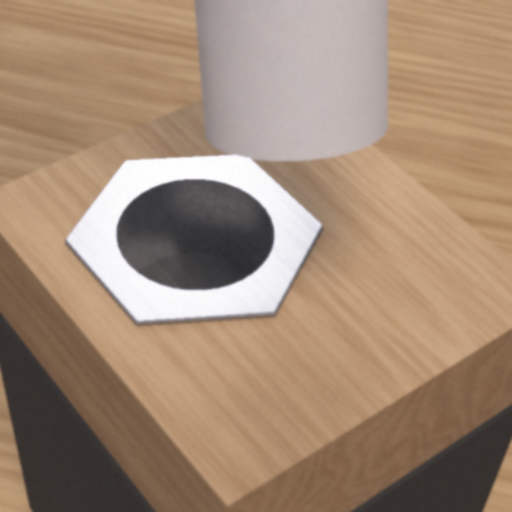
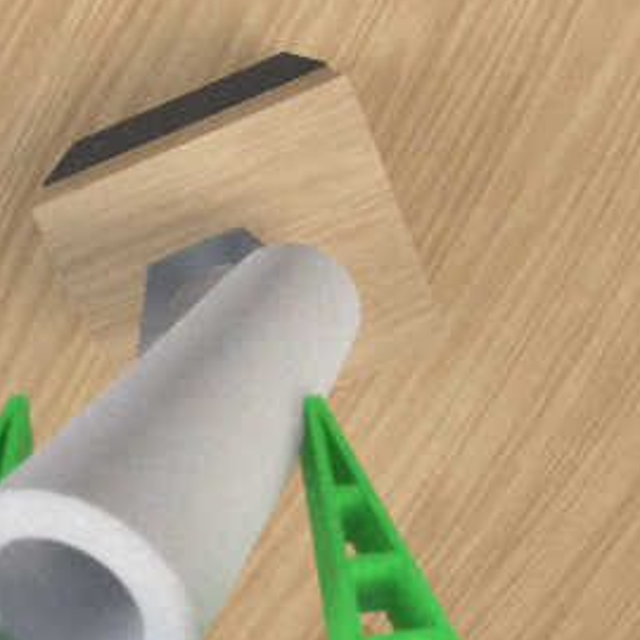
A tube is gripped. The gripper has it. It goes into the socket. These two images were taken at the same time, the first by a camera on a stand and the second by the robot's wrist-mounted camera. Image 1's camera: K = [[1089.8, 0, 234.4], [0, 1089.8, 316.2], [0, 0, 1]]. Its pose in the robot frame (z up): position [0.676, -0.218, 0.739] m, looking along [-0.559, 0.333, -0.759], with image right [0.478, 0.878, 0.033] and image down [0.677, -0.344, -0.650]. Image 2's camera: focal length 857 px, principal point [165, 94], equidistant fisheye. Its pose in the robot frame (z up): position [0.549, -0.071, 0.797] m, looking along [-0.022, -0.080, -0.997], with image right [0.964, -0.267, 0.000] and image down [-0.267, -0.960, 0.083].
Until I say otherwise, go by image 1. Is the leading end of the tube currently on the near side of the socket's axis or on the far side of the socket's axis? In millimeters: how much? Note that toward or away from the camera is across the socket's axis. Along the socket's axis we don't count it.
near side, 7.3 mm
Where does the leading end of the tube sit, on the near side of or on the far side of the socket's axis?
near side
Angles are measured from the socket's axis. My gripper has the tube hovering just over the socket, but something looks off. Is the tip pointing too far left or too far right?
Too far right.
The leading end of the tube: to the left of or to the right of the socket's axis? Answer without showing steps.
right
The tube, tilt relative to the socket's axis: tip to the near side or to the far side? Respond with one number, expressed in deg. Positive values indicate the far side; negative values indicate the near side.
-20
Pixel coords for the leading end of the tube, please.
[296, 128]
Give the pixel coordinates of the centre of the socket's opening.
[195, 231]
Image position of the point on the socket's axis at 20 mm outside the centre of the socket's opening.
[196, 153]
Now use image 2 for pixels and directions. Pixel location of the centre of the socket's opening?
[226, 321]
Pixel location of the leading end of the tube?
[291, 309]
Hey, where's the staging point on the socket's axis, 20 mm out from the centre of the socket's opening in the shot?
[232, 350]
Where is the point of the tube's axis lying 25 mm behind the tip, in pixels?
[261, 351]
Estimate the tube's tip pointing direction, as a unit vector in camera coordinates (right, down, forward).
[0.36, -0.09, 0.93]
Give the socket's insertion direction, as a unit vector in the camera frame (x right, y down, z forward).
[0.00, -0.08, 1.00]
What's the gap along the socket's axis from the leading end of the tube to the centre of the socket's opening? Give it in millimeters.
32.9 mm
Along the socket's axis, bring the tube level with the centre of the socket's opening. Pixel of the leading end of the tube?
[273, 267]
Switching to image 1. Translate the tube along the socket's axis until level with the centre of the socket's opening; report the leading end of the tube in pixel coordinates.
[282, 263]
